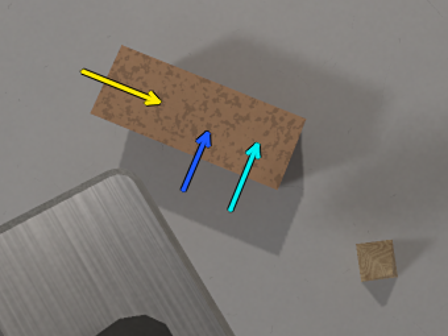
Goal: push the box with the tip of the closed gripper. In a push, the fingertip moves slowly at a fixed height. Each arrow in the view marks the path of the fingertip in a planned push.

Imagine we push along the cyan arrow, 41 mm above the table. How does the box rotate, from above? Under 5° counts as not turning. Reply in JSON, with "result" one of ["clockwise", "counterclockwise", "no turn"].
{"result": "counterclockwise"}
